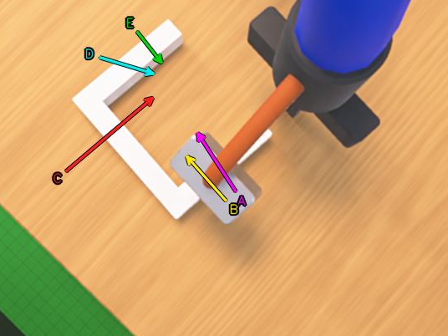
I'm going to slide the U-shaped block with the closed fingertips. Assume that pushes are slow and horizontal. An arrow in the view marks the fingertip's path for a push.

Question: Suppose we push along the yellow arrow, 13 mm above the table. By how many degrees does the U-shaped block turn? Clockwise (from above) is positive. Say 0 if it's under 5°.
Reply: 0
